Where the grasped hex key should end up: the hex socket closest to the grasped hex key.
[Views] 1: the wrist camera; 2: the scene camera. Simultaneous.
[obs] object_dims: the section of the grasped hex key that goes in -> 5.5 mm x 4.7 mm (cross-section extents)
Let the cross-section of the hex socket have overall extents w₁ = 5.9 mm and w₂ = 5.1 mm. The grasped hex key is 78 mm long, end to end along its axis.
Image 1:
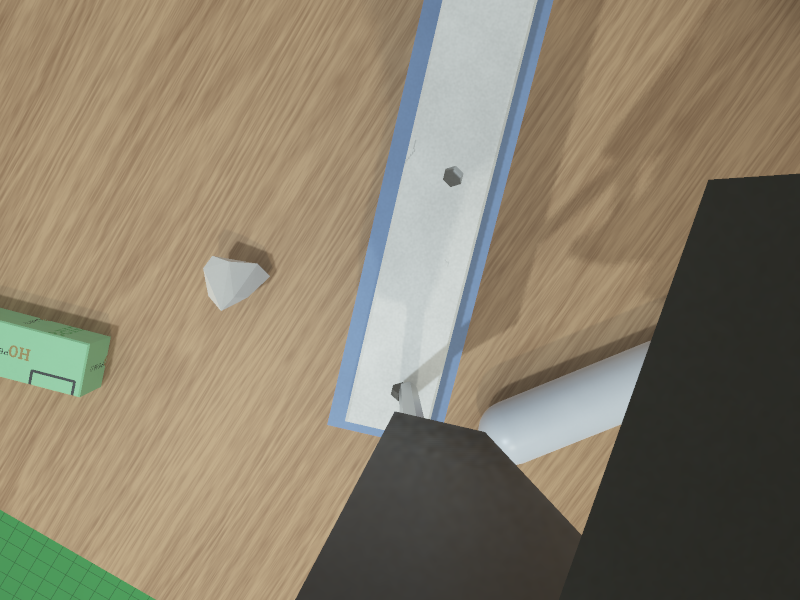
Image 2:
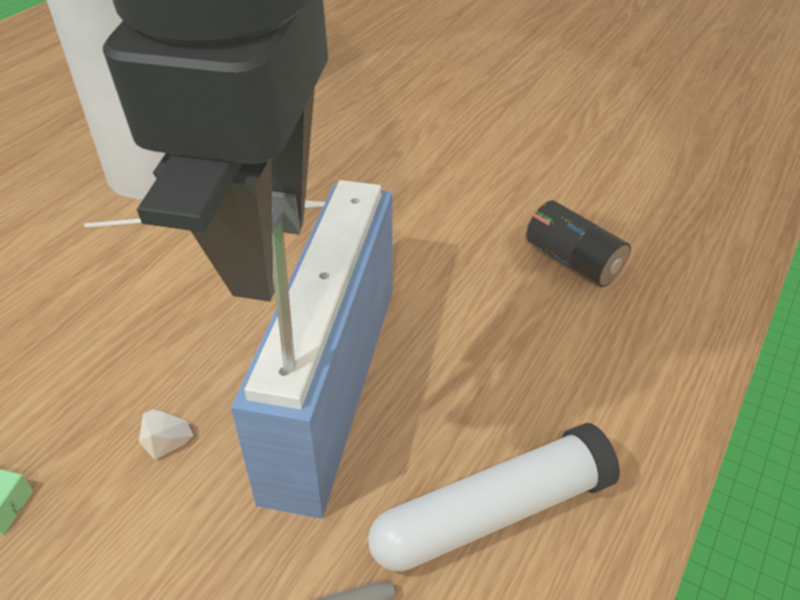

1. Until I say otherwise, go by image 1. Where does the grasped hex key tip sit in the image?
(407, 390)

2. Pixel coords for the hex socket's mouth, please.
(400, 391)

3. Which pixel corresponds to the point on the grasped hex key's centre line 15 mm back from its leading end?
(409, 402)

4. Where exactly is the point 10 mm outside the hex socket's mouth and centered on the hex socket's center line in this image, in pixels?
(400, 403)

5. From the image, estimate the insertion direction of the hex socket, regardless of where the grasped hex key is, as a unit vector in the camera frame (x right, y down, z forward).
[0.01, -0.13, 0.99]

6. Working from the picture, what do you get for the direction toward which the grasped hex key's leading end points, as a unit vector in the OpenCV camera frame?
[-0.01, -0.03, 1.00]

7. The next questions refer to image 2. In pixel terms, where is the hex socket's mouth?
(284, 371)

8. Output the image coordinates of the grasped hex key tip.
(289, 367)

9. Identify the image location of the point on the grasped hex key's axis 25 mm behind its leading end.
(285, 322)

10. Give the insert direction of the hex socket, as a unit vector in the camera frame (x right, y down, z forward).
[0.00, 0.71, 0.70]

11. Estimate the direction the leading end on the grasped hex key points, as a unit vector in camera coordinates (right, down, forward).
[-0.02, 0.78, 0.63]

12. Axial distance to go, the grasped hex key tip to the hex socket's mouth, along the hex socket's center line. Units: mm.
1 mm

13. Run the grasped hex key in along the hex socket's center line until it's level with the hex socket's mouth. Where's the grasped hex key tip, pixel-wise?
(289, 369)

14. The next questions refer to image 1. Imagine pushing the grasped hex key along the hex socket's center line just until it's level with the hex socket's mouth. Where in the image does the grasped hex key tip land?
(407, 388)

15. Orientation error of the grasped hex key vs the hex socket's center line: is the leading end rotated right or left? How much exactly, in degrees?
1° left

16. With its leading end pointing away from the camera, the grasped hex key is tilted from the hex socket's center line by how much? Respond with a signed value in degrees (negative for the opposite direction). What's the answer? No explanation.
+6

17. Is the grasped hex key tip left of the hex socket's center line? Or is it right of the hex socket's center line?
right

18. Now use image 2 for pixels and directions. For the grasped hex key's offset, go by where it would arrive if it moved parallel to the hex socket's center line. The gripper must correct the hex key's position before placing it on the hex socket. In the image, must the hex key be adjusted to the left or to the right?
To the left

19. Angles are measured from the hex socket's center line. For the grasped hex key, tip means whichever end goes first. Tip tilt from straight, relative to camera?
5° toward the camera.

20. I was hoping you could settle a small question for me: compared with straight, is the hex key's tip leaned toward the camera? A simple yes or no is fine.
Yes
